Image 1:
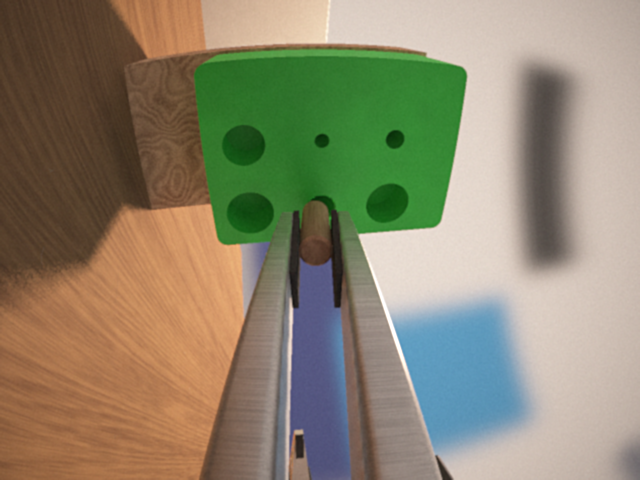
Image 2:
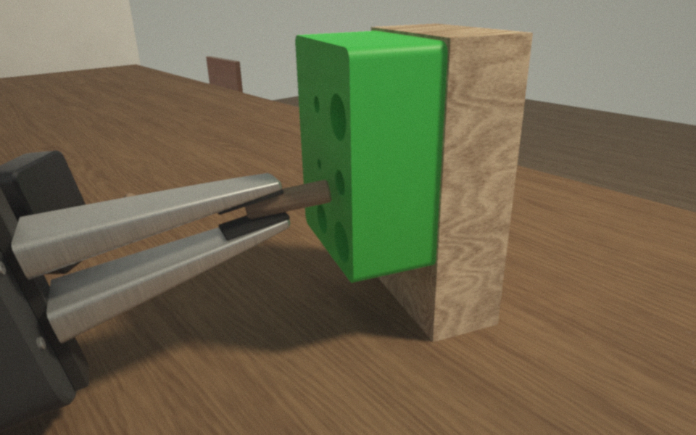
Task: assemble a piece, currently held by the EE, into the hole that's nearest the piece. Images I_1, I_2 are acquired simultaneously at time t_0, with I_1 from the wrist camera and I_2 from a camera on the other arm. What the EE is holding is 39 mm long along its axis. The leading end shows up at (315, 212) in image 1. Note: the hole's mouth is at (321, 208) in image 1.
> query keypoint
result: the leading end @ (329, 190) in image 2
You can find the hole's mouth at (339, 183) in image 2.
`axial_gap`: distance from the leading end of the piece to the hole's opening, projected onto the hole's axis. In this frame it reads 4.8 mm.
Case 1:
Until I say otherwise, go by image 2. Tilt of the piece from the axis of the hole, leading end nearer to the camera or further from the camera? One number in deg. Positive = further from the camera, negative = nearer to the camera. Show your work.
If it were straight, the piece would be seen about 73° from end-on
It's seen about 87° from end-on
Its tail end leans 87 - 73 = 14° further from the camera, so its leading end points nearer to the camera
Answer: -14
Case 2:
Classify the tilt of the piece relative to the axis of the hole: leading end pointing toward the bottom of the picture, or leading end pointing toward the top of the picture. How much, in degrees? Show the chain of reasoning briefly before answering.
Leading end at (329, 190)
30 mm back along its center line: (266, 204)
If it were straight, that would be at (266, 200)
The difference has a component of 3.7 px toward the bottom of the picture
At about 2.2 px/mm, that's 3.7 / 2.2 = 1.7 mm
Its tail end leans asin(1.7 / 30) = 3° that way, so its leading end points toward the top of the picture
Answer: Up, 3°
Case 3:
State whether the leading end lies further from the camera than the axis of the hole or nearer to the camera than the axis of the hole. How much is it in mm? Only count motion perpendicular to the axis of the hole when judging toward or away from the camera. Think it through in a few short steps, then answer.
Image 2: leading end at (329, 190), hole at (339, 183)
Image 1: leading end at (315, 212), hole at (321, 208)
Let g be the gap along the axis, d the offset away from image 2's camera, and s the offset downward in image 2
s ≈ 2.8 mm
In image 2 it looks 5.2 mm out along the axis: 0.95 g + 0.31 d = 5.2
In image 1 it looks 0.9 mm out along the axis: 0.52 g - 0.85 d + 0.08 s = 0.9
Solving: g = 4.8 mm, d = 2.1 mm
Answer: Further, 2.1 mm
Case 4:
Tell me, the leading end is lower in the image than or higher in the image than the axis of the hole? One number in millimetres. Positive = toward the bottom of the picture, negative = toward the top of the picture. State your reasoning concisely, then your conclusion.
Leading end at (329, 190), hole at (339, 183)
Gap along the axis ≈ 4.8 mm
Pushed straight in, it lands at (339, 189)
Its miss has a component of 5.9 px toward the bottom of the picture
Scale that way ≈ 2.14 px/mm
Offset = 5.9 / 2.14 = 2.8 mm
Answer: 2.8
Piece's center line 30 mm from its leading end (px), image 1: (315, 240)
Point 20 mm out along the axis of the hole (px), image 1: (329, 233)
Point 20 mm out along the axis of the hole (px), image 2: (298, 189)
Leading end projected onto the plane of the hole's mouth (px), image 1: (313, 206)
